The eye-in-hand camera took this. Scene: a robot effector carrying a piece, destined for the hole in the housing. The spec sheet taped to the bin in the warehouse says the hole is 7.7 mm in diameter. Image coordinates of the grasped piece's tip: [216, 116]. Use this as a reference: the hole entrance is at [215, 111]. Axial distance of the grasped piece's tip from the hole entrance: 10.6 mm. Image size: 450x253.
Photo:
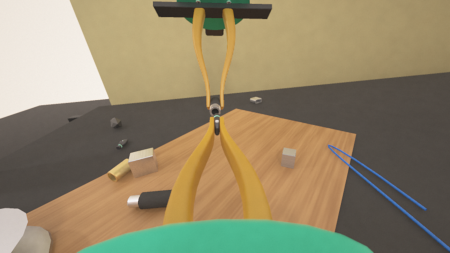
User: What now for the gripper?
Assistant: Shift the piece 1.8 mm left. Then slide it straight in.
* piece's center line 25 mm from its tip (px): [217, 129]
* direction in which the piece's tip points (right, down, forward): [-0.05, -0.50, 0.86]
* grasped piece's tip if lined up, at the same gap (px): [215, 116]
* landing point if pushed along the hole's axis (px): [216, 111]
